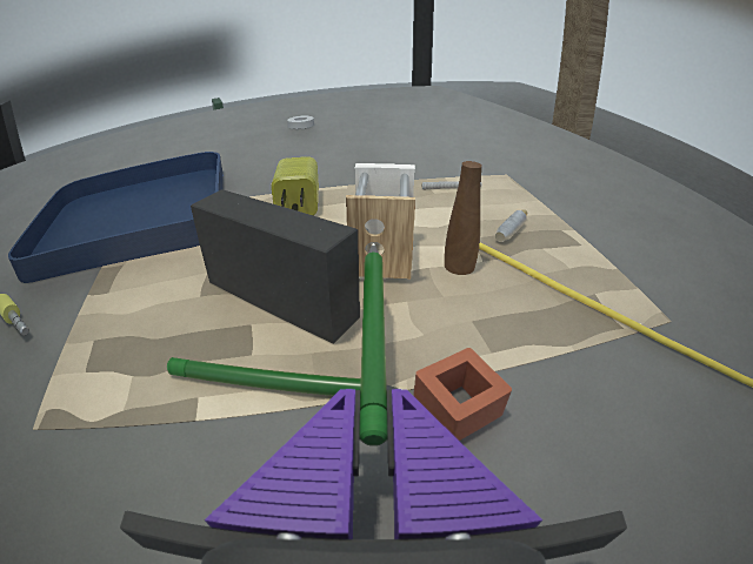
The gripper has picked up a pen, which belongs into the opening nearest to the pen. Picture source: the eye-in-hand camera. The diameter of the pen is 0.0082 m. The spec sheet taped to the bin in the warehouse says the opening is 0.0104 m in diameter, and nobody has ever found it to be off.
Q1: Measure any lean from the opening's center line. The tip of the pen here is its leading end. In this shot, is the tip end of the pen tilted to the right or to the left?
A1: It's tilted to the left.
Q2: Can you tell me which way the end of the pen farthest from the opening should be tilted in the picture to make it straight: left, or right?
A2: Left
